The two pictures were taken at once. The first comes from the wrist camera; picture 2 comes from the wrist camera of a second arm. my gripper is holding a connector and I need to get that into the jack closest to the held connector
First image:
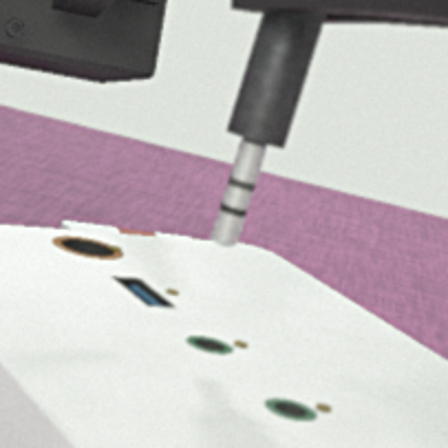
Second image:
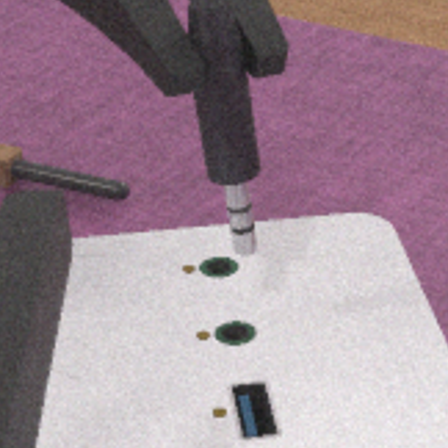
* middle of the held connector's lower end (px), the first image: (222, 244)
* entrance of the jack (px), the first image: (209, 345)
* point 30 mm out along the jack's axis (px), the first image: (262, 124)
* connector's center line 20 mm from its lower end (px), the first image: (269, 94)
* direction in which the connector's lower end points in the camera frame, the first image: [-0.29, 0.95, 0.12]
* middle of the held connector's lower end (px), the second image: (246, 251)
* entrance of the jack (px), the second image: (235, 333)
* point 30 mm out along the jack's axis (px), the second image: (229, 158)
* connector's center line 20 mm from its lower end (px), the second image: (228, 134)
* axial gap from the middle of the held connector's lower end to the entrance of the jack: 14.0 mm
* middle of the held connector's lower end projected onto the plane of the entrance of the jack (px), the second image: (248, 329)
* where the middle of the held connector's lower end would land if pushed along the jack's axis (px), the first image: (198, 346)

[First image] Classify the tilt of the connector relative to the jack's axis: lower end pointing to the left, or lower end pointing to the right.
left

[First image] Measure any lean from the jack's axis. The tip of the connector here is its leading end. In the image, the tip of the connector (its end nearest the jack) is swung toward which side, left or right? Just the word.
left

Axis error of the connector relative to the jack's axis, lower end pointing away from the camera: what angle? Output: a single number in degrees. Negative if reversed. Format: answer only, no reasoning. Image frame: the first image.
-5.4

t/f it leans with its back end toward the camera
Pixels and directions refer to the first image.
false

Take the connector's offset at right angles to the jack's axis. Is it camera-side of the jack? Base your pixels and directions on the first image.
Yes.

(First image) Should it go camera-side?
No.

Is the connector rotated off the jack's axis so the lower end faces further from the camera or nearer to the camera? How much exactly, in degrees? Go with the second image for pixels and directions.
3.1° further

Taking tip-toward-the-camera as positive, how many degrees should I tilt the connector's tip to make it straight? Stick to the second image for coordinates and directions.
3.1 degrees
